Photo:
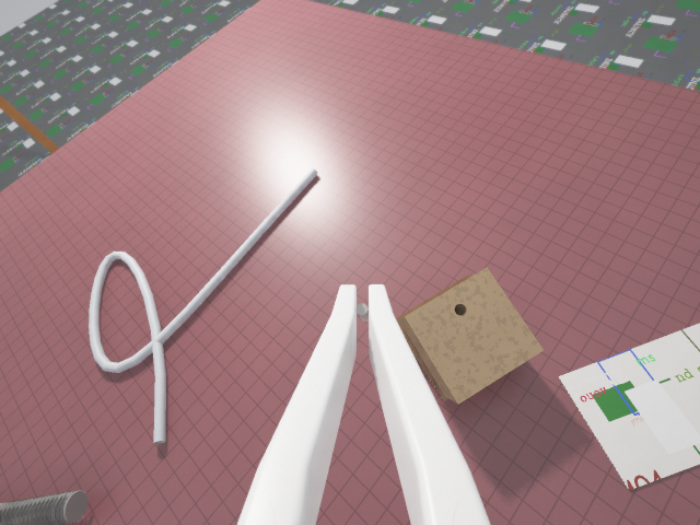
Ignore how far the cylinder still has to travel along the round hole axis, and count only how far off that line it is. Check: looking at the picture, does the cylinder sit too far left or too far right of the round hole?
Too far left
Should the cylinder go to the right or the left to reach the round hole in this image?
The right
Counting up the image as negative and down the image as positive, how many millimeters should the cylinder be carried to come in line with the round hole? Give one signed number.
-4.2 mm
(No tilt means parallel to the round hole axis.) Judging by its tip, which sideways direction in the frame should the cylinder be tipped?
Left
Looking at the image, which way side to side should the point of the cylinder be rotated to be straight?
Left
